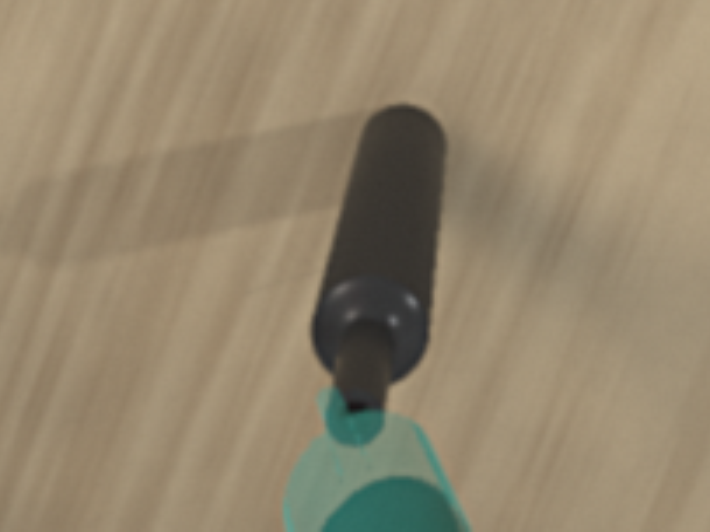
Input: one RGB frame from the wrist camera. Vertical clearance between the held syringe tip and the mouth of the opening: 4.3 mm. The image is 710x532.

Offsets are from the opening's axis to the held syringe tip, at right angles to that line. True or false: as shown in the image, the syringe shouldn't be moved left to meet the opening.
True
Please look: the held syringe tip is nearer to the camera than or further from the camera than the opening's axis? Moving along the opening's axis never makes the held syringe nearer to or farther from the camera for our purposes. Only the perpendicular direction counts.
Nearer
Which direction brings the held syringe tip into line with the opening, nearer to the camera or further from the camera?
Further
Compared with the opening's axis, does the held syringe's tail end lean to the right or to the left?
Right
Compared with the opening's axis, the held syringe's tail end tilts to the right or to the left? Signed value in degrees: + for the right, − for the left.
+20
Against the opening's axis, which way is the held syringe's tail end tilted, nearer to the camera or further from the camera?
Nearer
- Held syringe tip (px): [328, 397]
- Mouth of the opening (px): [354, 418]
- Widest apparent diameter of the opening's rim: 37 px
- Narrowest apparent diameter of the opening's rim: 36 px
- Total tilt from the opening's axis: 20°
